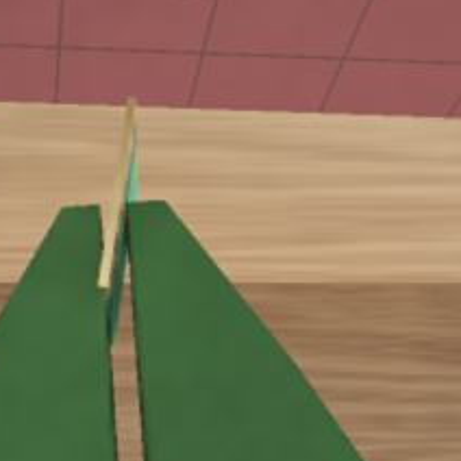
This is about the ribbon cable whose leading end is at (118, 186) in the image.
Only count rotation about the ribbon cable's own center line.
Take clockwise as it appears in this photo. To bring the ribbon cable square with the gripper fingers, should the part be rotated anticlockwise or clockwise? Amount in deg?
11 degrees anticlockwise

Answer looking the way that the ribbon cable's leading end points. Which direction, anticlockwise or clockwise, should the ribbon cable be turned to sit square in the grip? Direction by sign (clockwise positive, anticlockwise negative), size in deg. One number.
+11

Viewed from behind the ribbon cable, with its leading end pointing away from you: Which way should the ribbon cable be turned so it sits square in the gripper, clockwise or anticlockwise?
Clockwise
